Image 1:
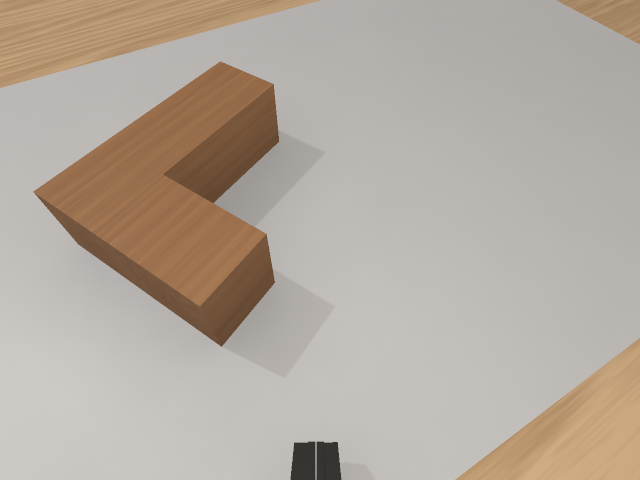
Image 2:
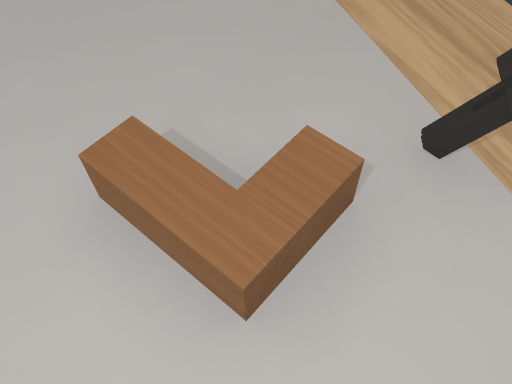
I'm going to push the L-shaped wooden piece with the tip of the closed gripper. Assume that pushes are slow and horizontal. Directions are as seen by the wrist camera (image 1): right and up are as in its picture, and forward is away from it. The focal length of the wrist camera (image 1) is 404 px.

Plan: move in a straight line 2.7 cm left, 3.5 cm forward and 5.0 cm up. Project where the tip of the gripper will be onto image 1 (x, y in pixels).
(240, 268)

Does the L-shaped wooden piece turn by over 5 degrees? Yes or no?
No

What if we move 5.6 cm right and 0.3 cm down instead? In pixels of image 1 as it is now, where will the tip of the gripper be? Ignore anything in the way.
(524, 474)

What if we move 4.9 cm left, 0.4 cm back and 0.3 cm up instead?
(129, 458)
